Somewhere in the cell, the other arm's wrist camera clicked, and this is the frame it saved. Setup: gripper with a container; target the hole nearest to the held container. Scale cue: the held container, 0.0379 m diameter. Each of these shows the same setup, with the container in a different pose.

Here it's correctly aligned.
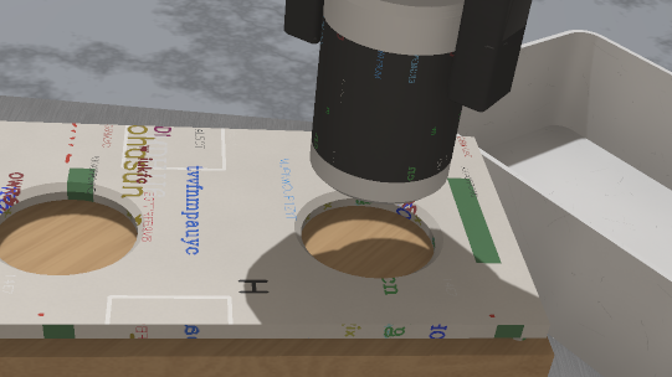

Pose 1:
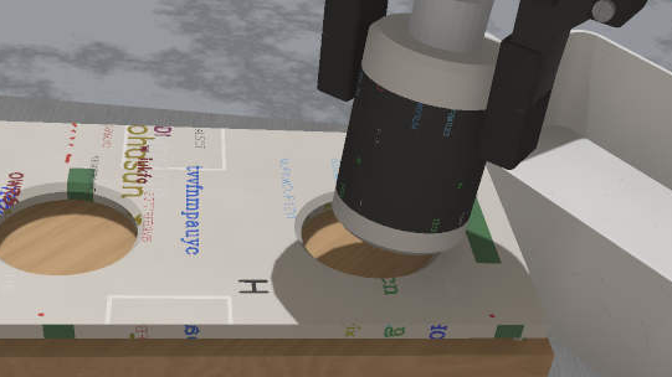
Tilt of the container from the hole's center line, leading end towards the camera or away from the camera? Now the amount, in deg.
towards, 7°
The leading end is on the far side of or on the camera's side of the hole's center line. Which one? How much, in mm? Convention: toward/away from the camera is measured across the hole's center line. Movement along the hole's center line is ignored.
camera's side, 2.6 mm
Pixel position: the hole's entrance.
[369, 231]
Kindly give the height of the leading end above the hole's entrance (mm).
6.3 mm

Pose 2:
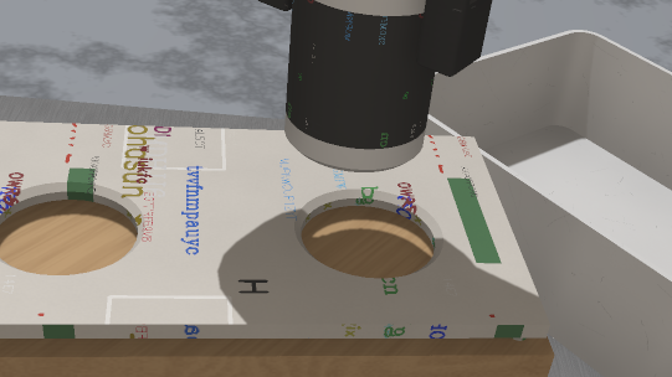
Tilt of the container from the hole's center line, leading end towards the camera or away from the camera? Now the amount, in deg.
towards, 2°
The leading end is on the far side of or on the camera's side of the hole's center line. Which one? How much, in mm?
far side, 4.5 mm
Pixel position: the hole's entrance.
[369, 231]
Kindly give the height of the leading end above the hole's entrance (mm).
26.2 mm

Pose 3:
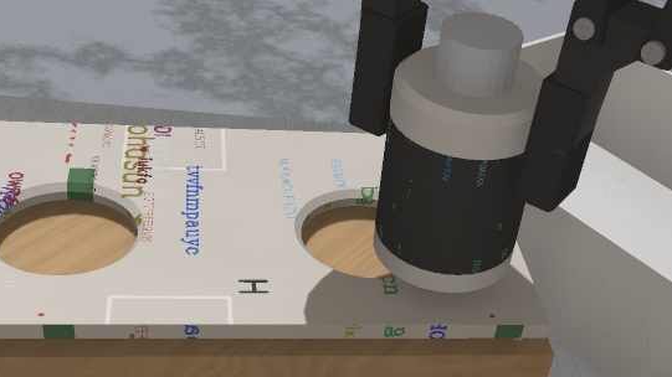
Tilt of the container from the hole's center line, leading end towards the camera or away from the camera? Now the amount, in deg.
away, 2°
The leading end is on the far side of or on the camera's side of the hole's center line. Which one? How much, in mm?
camera's side, 10.3 mm
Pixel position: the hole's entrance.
[369, 231]
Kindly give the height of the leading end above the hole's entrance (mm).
4.4 mm

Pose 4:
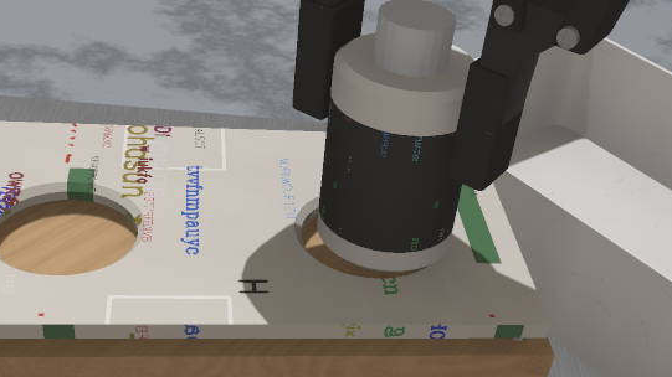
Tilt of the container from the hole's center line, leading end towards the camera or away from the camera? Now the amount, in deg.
towards, 2°
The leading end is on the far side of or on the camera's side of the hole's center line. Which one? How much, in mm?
camera's side, 2.4 mm
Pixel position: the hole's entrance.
[369, 231]
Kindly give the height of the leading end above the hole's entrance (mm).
0.6 mm

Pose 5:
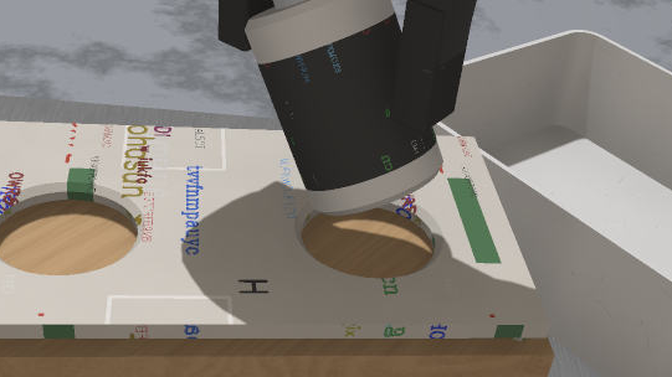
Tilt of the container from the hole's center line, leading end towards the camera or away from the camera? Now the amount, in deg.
towards, 17°
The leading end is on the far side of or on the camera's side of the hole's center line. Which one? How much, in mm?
camera's side, 2.0 mm
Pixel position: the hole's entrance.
[369, 231]
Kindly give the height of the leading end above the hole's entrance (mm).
15.9 mm
